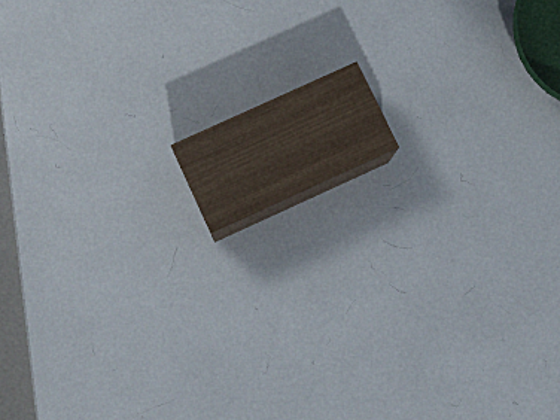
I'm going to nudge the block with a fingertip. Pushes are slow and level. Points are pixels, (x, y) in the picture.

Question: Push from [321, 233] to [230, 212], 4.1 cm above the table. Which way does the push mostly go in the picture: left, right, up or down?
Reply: left

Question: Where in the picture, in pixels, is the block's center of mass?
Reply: [283, 154]

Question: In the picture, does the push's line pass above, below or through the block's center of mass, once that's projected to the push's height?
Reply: Below it

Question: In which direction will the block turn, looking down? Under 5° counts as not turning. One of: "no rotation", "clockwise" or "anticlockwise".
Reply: clockwise
